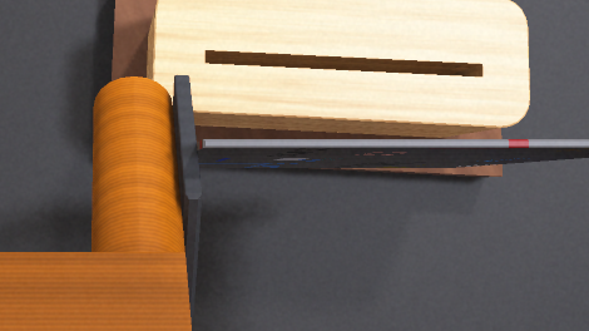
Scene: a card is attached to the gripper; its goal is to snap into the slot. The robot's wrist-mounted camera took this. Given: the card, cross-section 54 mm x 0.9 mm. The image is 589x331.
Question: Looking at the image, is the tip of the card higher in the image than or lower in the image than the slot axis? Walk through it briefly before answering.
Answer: Tip at [305, 165], slot at [343, 63]
Gap along the axis ≈ 10.8 mm
Pushed straight in, it lands at [294, 167]
Its miss has a component of 103.7 px toward the bottom of the picture
Scale that way ≈ 5.05 px/mm
Offset = 103.7 / 5.05 = 20.5 mm
Answer: lower

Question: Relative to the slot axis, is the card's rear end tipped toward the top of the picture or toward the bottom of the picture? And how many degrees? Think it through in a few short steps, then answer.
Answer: Tip at [305, 165]
50 mm back along its center line: [373, 155]
If it were straight, that would be at [373, 155]
The difference has a component of 0.0 px toward the bottom of the picture
At about 7.31 px/mm, that's 0.0 / 7.31 = 0.0 mm
Its rear end leans asin(0.0 / 50) = 0° that way
Answer: 0°

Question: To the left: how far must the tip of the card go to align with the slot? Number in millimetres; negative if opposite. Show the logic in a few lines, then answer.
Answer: Tip at [305, 165], slot at [343, 63]
Gap along the axis ≈ 10.8 mm
Pushed straight in, it lands at [294, 167]
Its miss has a component of 53.2 px to the left
Scale that way ≈ 5.02 px/mm
Offset = 53.2 / 5.02 = 10.6 mm
Answer: -10.6

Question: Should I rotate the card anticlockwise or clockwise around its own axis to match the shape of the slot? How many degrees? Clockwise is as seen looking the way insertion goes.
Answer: clockwise, 3°

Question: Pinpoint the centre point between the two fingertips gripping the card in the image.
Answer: [397, 137]

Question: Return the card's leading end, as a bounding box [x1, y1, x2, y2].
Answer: [167, 163, 442, 168]

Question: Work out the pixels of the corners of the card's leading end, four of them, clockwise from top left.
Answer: [167, 163], [442, 163], [442, 168], [167, 168]

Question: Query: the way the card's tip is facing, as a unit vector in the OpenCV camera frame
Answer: [0.00, 0.19, 0.98]

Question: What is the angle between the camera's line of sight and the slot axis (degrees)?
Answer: 15°

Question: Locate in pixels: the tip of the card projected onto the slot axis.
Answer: [356, 56]
